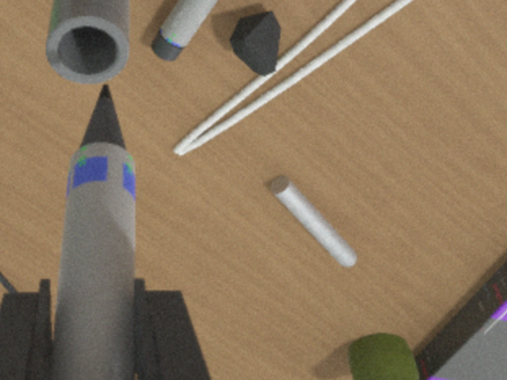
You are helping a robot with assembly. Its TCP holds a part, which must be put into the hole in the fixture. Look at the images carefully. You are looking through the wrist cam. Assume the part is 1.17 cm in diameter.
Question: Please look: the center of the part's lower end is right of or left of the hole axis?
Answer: right

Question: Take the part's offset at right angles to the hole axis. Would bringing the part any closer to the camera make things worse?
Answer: No

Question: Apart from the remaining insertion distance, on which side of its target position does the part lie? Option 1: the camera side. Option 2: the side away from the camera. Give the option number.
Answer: 2

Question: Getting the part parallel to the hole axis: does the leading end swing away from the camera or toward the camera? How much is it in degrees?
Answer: 0°

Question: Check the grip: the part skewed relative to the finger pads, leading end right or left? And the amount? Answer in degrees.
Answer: right, 3°
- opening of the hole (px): [87, 52]
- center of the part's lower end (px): [105, 85]
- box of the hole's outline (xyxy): [57, 27, 117, 76]
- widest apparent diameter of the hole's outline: 60 px
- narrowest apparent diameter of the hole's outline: 48 px
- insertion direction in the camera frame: [0.05, -0.63, 0.77]
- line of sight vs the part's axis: 39°
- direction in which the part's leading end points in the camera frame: [0.06, -0.63, 0.77]
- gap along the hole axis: 9.9 mm
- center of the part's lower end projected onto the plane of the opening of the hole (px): [107, 56]
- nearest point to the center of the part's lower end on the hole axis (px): [84, 82]
